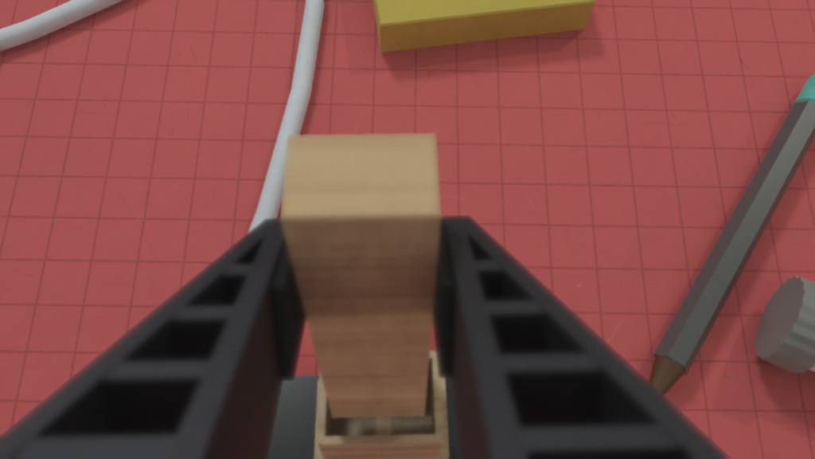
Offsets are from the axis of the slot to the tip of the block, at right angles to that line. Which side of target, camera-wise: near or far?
Far.

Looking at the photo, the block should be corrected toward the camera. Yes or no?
Yes
